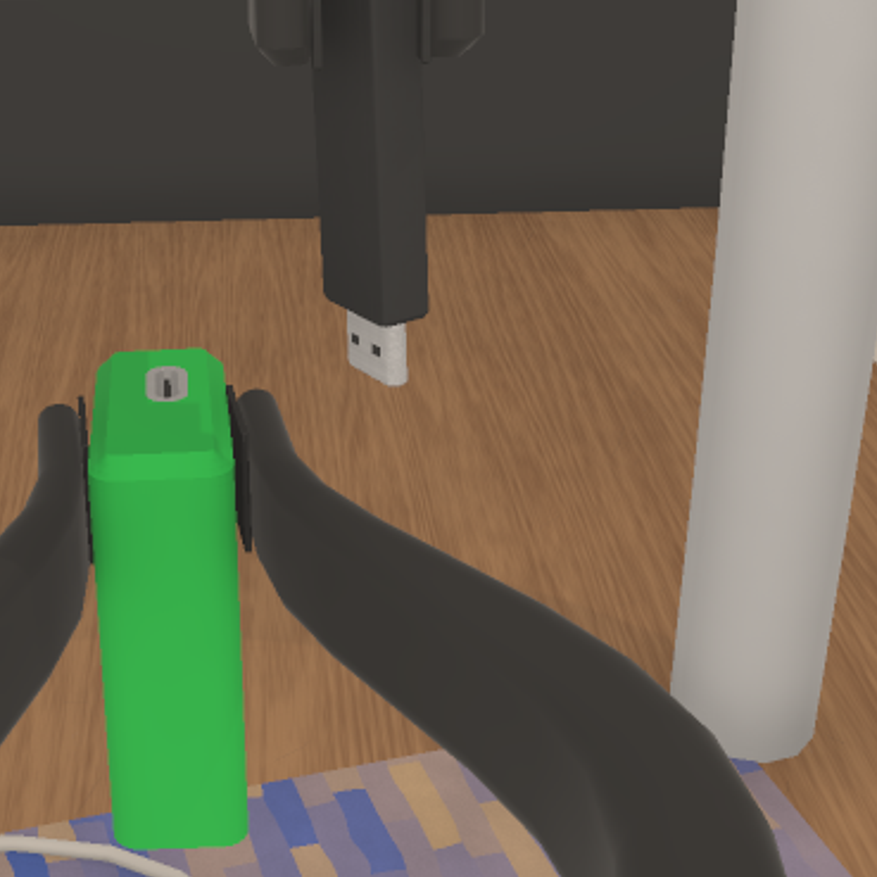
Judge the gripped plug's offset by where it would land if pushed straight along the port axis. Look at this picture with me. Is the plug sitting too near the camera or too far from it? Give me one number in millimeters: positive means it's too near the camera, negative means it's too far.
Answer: +25.5 mm

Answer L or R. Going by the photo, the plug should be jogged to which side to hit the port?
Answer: L

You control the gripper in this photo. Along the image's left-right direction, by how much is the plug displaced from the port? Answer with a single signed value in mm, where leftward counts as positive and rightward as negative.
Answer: -22.8 mm

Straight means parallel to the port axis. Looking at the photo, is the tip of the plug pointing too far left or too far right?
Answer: It's pointing too far right.

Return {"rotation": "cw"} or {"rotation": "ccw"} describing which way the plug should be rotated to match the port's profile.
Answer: {"rotation": "cw"}

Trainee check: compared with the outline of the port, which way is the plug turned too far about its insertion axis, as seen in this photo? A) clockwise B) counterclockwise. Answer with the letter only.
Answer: B
